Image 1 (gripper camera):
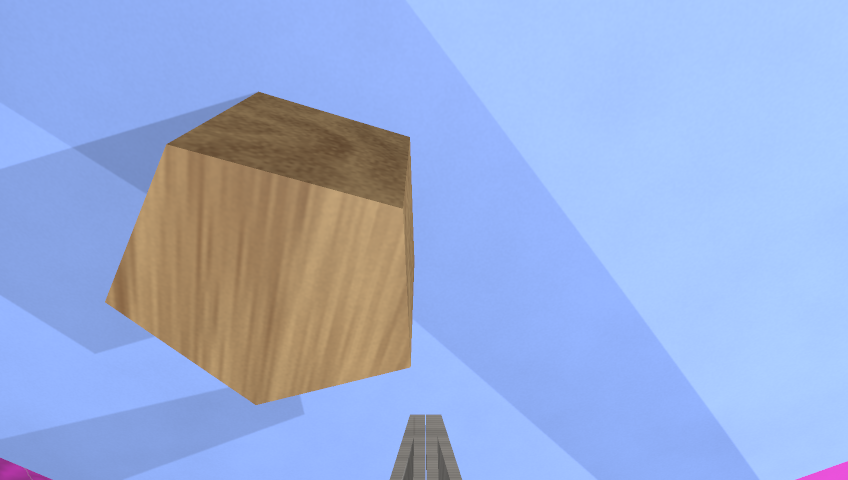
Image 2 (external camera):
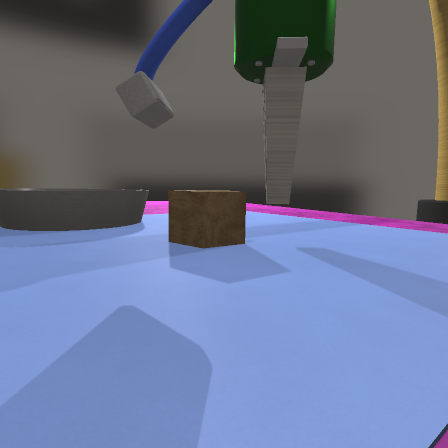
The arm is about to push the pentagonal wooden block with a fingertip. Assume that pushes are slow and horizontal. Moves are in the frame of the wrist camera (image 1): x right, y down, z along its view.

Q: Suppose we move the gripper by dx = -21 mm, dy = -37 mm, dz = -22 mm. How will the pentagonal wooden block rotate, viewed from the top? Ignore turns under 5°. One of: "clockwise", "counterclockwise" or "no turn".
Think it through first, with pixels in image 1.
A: The push goes from (425, 436) to (319, 302).
In image 1, it goes mostly up.
The center of mass is at (299, 244). Projected to the push's height, it's at (287, 267).
The push's line passes through the center of mass.
Pushing up, through the center of mass, slides it with almost no turn.
Answer: no turn

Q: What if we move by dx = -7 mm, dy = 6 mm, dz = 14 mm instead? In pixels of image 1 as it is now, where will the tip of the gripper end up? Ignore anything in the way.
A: (401, 435)

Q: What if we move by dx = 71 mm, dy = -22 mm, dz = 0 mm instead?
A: (713, 348)
